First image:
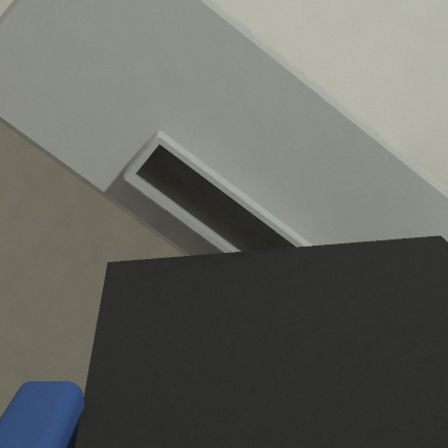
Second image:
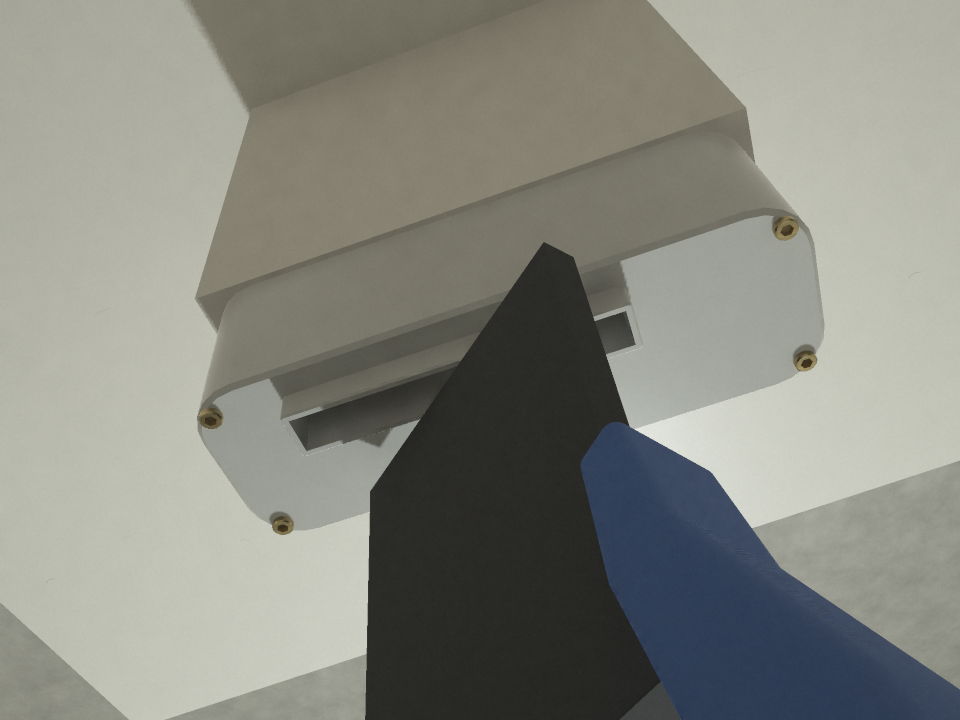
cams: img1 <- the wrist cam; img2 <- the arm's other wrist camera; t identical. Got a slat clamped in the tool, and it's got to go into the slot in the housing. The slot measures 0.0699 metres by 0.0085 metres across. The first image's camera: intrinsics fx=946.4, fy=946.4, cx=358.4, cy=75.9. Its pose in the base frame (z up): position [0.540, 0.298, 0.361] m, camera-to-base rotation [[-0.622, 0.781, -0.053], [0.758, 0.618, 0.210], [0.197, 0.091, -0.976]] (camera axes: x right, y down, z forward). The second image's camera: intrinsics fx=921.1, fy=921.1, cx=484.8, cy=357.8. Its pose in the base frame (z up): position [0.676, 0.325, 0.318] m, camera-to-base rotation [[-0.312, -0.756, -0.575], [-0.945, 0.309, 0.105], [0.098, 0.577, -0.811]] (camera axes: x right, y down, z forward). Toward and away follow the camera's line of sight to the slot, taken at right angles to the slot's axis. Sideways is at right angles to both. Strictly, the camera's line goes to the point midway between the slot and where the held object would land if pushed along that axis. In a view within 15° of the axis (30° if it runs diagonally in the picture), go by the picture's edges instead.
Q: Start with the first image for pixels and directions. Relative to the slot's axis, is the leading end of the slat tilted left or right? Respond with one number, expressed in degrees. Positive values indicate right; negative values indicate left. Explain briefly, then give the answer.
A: Leading end at (280, 263)
50 mm back along its center line: (322, 359)
If it were straight, that would be at (318, 357)
The difference has a component of 2.4 px right
At about 6.66 px/mm, that's 2.4 / 6.66 = 0.4 mm
Its back end leans asin(0.4 / 50) = 0° that way
=> 0
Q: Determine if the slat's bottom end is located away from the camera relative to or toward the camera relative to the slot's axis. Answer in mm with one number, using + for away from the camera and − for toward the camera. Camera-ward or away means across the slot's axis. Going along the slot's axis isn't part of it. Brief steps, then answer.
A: The first image: leading end at (280, 263), slot at (283, 263)
The second image: leading end at (463, 382), slot at (460, 383)
Let g be the gap along the axis, d the offset away from the first image's camera, and s the offset to the right in the first image
s ≈ -0.6 mm
In the first image it looks -0.2 mm out along the axis: 0.3 g + 0.95 d = -0.2
In the second image it looks 0.0 mm out along the axis: 0.6 g - 0.22 d + 0.77 s = 0.0
Solving: g = 0.6 mm, d = -0.4 mm
=> -0.4
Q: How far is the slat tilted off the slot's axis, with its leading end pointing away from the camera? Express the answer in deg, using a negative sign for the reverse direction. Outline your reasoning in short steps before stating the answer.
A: Leading end at (280, 263)
50 mm back along its center line: (322, 359)
If it were straight, that would be at (318, 357)
The difference has a component of 3.6 px away from the camera
At about 6.22 px/mm, that's 3.6 / 6.22 = 0.6 mm
Its back end leans asin(0.6 / 50) = 1° that way, so its leading end points toward the camera
=> -1
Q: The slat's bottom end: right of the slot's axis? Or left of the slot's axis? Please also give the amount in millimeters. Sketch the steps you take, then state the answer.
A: Leading end at (280, 263), slot at (283, 263)
Gap along the axis ≈ 0.5 mm
Pushed straight in, it lands at (280, 262)
Its miss has a component of 2.9 px left
Scale that way ≈ 4.95 px/mm
Offset = 2.9 / 4.95 = 0.6 mm
=> Left, 0.6 mm
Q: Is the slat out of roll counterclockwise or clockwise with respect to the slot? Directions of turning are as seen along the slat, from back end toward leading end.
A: Counterclockwise
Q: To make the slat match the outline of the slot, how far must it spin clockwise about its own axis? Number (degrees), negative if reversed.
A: 41
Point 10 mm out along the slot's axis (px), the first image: (289, 278)
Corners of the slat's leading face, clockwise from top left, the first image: (107, 261), (440, 235), (440, 265), (109, 294)
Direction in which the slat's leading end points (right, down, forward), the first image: [-0.21, -0.10, 0.97]
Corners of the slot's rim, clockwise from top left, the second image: (288, 421), (626, 310), (635, 344), (306, 451)
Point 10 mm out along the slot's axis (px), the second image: (465, 415)
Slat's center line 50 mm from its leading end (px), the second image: (485, 579)
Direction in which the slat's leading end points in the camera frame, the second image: [-0.09, -0.58, 0.81]
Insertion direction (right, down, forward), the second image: [-0.10, -0.58, 0.81]
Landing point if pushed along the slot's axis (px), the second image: (463, 381)
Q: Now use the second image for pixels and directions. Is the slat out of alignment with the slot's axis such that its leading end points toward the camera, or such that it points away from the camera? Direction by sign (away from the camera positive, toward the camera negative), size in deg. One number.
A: 0
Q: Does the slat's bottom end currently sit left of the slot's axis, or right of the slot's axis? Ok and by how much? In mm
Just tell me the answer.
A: Right, 0.5 mm
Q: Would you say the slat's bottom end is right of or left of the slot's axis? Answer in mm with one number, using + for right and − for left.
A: 0.5
